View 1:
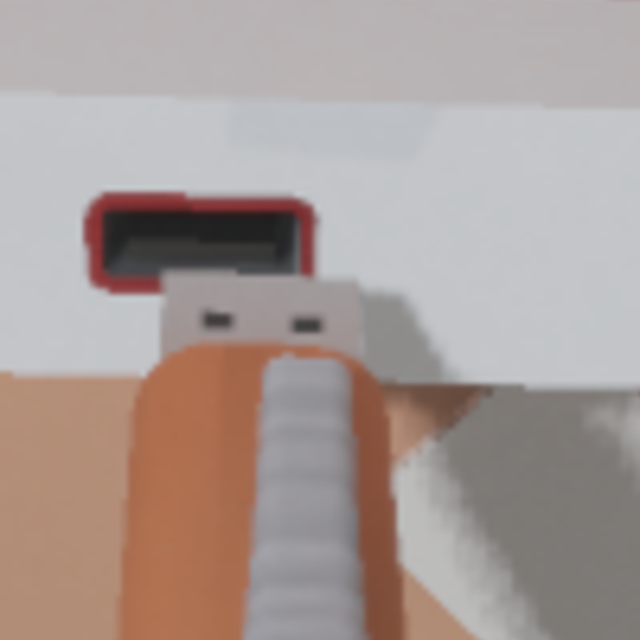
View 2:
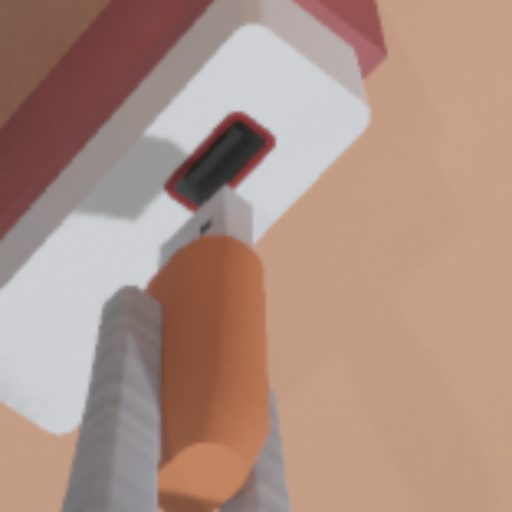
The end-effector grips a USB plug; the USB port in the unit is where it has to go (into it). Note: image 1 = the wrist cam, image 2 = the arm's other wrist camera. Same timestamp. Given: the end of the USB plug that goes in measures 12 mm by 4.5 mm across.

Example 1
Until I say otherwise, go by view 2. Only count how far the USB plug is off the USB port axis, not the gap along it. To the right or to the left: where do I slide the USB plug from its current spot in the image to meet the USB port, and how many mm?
To the right, 1.8 mm
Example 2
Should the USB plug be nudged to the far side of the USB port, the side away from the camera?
No
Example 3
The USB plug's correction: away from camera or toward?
Toward the camera.
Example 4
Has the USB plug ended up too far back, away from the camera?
Yes
